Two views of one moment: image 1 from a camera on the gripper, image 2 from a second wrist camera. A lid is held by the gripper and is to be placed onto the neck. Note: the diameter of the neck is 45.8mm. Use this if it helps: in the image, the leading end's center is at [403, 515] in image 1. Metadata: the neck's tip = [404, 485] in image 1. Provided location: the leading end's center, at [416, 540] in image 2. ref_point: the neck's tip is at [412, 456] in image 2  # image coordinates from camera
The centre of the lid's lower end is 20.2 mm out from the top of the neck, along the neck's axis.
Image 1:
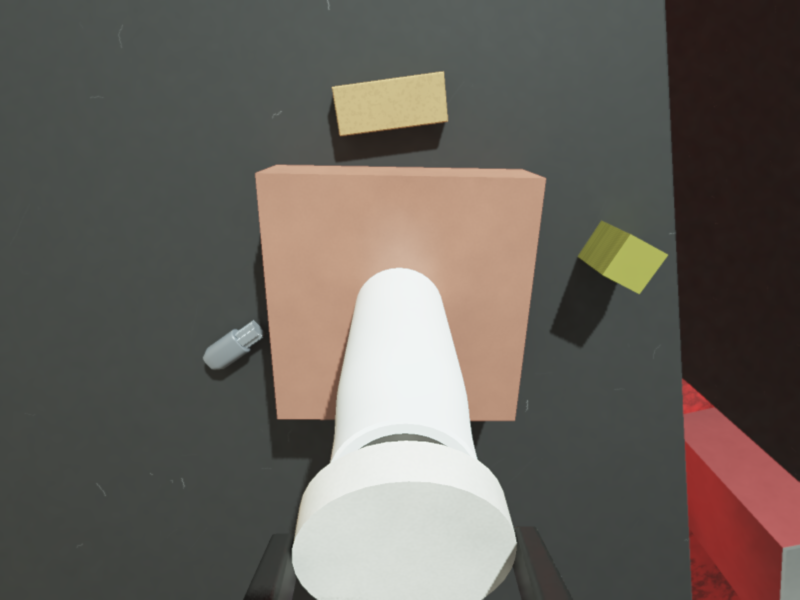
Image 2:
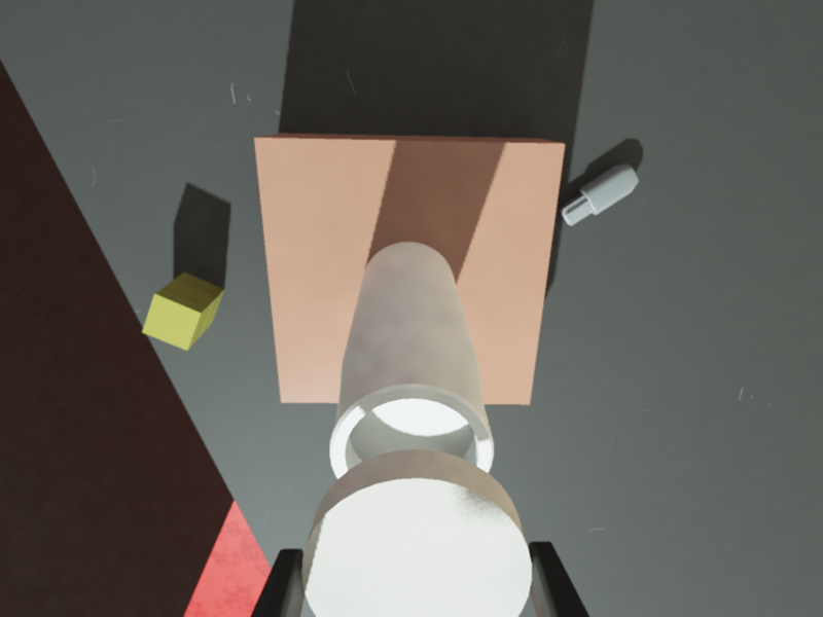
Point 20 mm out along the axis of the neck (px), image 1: [405, 541]
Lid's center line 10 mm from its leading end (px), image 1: [404, 553]
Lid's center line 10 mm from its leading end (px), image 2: [416, 572]
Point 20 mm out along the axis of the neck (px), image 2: [413, 512]
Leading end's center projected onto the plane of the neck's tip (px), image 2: [414, 481]
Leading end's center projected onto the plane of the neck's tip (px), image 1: [401, 460]
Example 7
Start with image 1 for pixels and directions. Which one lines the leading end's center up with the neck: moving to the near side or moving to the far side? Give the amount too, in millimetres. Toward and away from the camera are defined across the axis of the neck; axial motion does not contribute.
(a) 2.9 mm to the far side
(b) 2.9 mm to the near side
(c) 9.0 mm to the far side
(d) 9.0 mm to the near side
c
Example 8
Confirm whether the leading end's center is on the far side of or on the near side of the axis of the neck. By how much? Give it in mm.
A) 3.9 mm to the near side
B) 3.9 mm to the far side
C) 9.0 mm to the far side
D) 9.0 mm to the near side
D
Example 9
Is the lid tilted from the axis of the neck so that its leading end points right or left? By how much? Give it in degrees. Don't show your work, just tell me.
Left, 1°
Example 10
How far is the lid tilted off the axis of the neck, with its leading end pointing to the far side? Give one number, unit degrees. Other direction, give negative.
-7
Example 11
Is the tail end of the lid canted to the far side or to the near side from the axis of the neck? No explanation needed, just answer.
Far side
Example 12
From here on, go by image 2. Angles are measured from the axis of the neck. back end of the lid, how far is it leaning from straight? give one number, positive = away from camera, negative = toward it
-7°
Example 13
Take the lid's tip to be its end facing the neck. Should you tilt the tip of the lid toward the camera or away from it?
toward
